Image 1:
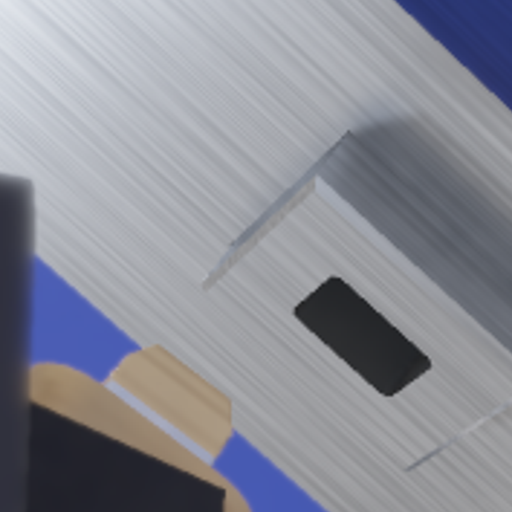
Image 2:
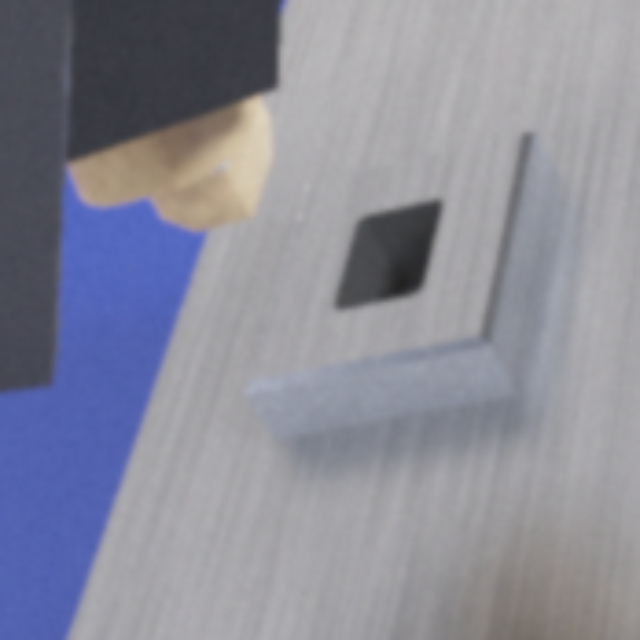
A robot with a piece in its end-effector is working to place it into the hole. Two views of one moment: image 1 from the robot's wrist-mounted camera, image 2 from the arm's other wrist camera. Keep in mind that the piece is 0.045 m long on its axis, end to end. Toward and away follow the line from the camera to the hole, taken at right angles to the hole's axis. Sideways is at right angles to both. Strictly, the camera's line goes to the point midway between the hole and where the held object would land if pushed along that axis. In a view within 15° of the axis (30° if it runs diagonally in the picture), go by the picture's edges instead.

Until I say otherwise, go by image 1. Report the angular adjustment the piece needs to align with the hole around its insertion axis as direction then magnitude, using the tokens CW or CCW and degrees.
CW 3.1
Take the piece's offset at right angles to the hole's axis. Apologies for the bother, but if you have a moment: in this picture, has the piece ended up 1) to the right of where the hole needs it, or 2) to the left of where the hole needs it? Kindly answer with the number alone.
2
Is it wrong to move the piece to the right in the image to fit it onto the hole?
No
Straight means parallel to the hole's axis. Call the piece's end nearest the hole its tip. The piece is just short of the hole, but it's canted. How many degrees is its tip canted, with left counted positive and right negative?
+2.7°
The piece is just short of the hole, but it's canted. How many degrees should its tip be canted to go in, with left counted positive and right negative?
-2.7°
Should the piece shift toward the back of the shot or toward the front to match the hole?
Toward the back
